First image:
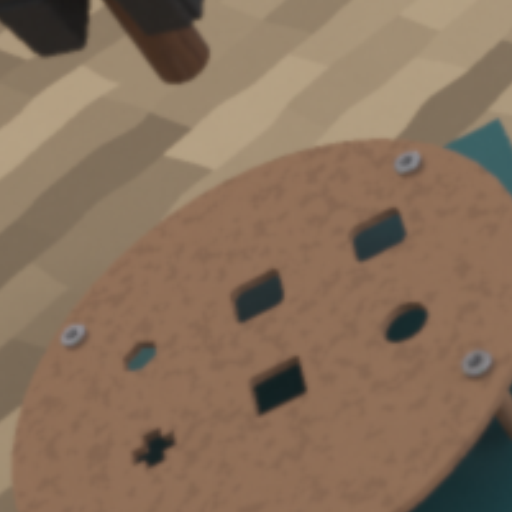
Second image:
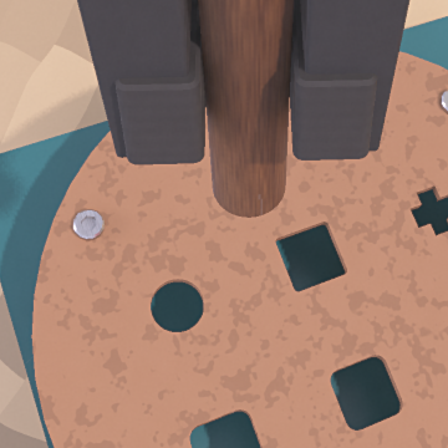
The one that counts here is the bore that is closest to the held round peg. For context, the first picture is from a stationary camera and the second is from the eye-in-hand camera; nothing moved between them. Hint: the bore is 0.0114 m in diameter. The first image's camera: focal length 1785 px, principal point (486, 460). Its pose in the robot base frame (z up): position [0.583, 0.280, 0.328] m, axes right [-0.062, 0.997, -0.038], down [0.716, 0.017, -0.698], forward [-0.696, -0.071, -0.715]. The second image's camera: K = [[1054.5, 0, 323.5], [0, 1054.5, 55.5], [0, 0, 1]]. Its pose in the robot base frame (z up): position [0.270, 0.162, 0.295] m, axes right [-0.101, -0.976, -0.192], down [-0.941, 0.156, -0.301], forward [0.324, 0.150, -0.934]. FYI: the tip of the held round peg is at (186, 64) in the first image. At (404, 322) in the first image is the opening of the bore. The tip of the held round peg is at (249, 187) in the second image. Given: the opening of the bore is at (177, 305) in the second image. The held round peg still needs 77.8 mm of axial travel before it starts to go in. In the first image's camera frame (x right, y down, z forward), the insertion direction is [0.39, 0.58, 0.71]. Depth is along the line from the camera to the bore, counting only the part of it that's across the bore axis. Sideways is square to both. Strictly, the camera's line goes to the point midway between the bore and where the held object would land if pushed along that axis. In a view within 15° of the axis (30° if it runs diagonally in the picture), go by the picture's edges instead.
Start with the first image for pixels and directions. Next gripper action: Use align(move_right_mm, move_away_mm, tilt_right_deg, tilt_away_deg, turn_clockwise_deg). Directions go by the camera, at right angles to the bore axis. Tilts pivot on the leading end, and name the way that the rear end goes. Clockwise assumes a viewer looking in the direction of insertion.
align(6.9, -4.3, 0, 11, 0)
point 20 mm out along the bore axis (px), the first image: (363, 260)
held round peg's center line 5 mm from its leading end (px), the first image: (173, 47)
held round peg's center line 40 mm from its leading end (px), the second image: (246, 26)
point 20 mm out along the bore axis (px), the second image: (180, 282)
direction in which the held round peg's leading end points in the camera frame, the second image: [-0.05, 0.58, 0.81]
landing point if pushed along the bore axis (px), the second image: (215, 305)
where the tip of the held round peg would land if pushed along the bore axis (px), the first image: (370, 329)

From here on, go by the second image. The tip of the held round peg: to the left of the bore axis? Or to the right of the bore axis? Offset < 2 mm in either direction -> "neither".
right
